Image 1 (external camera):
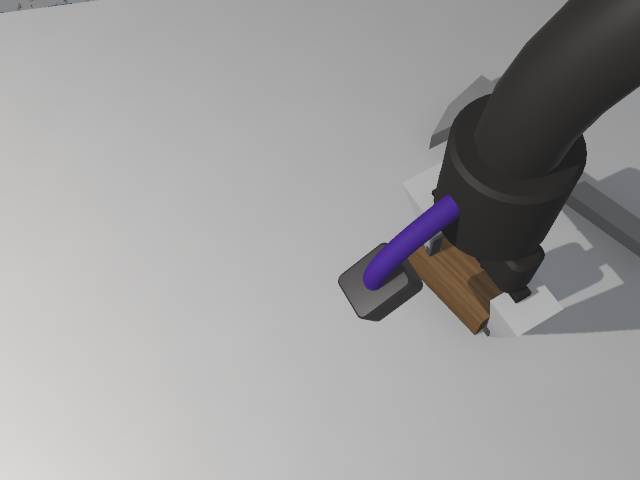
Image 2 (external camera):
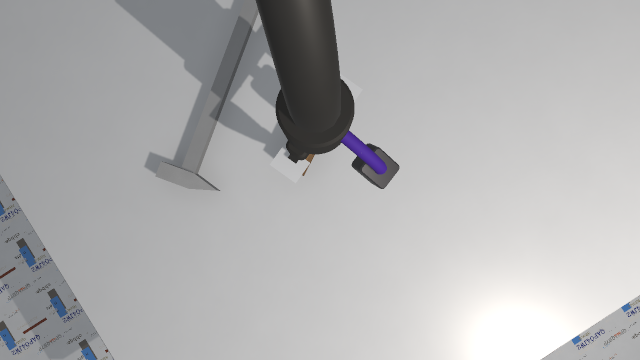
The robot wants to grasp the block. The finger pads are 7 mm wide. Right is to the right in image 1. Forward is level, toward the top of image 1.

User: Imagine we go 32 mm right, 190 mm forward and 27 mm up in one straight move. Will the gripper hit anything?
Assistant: No.
